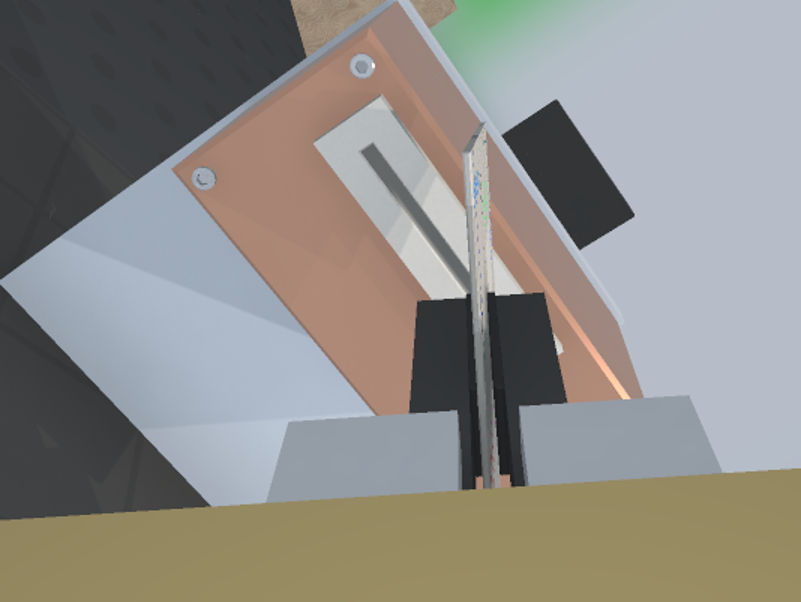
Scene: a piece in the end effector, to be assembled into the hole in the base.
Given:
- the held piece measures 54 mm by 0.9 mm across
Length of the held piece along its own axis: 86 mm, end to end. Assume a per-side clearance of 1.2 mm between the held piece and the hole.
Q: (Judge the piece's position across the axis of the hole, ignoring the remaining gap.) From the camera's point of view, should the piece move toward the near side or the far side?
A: Toward the far side.
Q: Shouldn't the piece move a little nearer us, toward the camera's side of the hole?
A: No
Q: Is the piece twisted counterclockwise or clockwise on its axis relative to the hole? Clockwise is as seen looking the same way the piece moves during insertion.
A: Clockwise
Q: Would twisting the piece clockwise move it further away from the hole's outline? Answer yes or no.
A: Yes
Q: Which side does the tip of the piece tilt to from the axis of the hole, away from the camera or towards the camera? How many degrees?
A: Away, 10°
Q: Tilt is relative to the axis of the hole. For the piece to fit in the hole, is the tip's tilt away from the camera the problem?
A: Yes
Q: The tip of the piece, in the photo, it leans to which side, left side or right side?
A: right
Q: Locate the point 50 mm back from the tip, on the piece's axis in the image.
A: (487, 314)
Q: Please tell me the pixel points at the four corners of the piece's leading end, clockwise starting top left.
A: (481, 129), (485, 128), (499, 369), (495, 369)
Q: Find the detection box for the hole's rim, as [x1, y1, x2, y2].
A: [360, 143, 520, 351]
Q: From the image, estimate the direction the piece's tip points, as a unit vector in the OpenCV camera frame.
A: [0.04, -0.18, 0.98]
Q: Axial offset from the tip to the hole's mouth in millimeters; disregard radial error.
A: 6.6 mm
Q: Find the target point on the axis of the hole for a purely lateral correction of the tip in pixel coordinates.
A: (442, 263)
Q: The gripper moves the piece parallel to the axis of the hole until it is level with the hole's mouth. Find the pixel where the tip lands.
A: (490, 240)
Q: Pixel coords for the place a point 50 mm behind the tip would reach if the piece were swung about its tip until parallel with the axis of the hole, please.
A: (495, 371)
